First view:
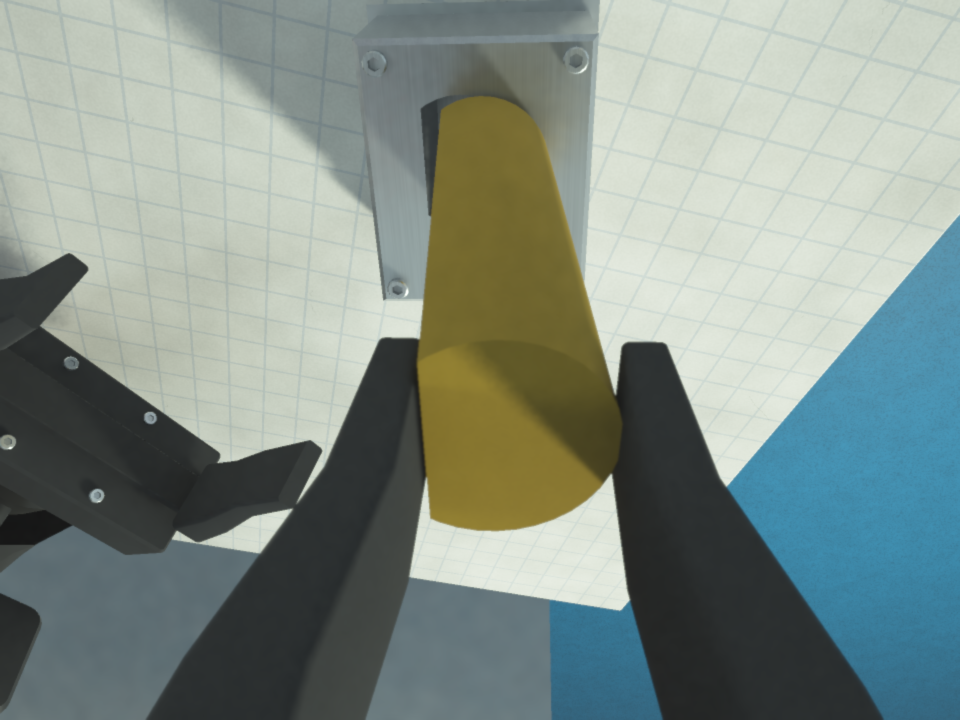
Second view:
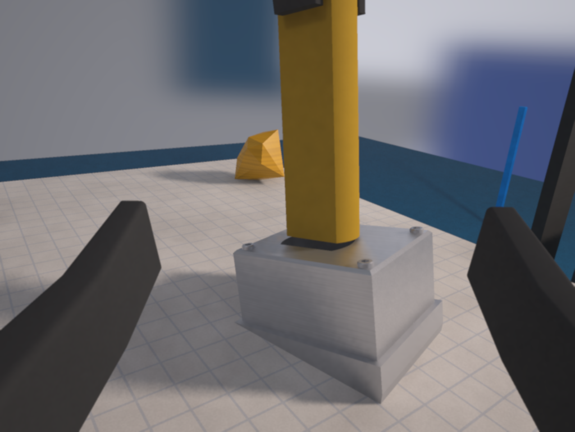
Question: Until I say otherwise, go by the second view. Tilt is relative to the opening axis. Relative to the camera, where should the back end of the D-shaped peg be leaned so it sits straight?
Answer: Toward the camera
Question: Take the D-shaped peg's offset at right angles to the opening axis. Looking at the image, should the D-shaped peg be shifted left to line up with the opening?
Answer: Yes
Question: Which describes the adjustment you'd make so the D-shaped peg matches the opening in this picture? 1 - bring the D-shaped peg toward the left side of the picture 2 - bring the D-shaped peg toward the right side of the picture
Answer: 1
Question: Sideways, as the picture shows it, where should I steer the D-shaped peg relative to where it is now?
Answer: Further left
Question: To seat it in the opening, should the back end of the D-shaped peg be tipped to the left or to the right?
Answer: left
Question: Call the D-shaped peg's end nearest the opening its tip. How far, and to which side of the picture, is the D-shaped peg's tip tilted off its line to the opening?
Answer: 4° to the left
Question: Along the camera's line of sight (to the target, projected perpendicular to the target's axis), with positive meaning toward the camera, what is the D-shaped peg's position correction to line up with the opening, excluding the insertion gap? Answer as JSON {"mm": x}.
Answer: {"mm": 4.4}
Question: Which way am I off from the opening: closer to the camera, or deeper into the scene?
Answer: Deeper into the scene.
